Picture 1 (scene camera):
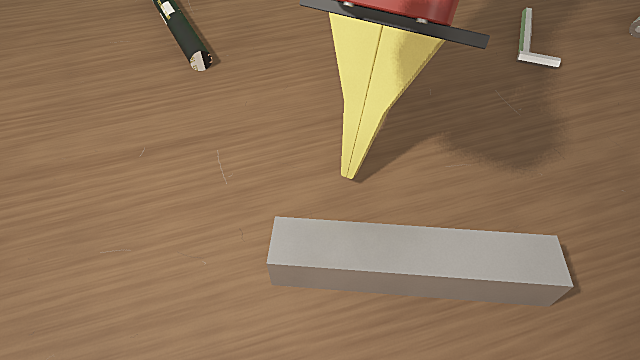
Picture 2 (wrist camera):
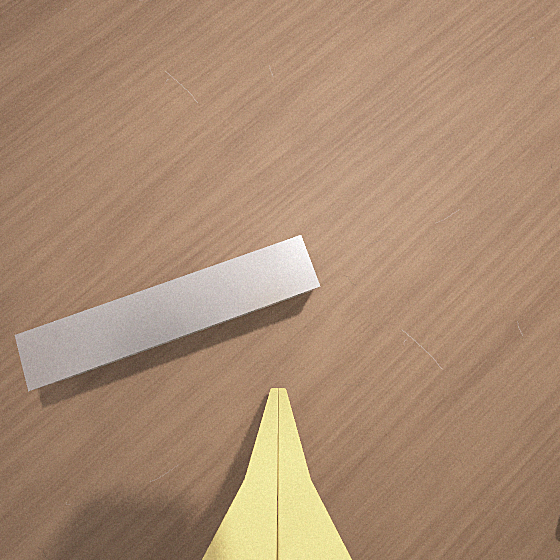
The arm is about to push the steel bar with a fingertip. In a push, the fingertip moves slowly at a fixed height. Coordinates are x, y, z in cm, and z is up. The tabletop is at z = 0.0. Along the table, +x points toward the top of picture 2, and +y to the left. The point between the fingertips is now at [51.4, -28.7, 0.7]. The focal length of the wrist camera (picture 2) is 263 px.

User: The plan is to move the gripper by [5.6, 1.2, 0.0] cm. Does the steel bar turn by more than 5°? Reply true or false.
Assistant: true

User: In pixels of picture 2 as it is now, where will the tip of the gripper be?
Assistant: [254, 273]

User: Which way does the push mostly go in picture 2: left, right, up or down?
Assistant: up
